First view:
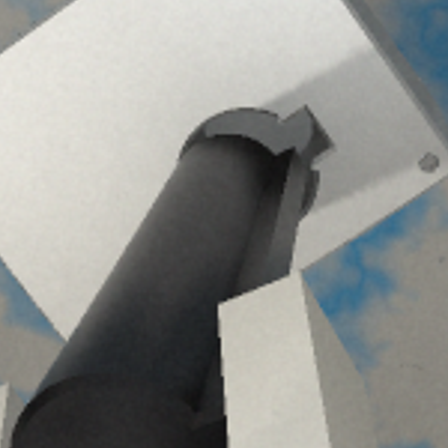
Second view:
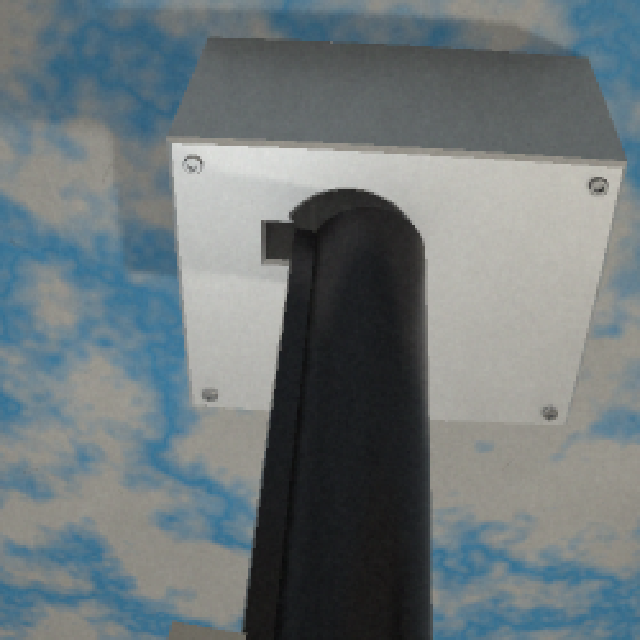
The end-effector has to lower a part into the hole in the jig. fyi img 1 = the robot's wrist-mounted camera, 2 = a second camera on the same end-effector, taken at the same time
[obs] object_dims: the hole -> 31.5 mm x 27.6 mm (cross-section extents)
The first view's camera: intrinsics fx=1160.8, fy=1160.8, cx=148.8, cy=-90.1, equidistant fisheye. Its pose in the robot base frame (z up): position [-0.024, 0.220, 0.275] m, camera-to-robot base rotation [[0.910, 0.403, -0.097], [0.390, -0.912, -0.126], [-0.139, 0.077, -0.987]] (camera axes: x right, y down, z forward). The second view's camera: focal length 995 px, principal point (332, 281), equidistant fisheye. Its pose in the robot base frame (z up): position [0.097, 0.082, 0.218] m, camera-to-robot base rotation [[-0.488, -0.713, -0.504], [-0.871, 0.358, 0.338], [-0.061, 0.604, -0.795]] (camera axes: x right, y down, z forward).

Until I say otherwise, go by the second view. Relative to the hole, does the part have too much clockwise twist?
Yes.
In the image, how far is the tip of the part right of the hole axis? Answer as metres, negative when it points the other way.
0.004
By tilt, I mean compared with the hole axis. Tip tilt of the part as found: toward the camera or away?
As found, the tip is tilted 3° toward the camera.
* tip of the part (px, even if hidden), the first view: (230, 189)
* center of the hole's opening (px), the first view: (247, 176)
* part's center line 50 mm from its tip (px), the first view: (197, 270)
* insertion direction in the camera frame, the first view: [0.14, -0.08, 0.99]
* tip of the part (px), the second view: (368, 250)
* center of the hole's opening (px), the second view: (348, 247)
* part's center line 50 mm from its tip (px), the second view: (360, 428)
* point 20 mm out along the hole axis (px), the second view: (343, 305)
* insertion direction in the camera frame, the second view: [0.06, -0.60, 0.79]
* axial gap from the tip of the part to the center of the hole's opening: 0.001 m
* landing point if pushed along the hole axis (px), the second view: (368, 248)
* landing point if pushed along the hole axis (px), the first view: (230, 187)
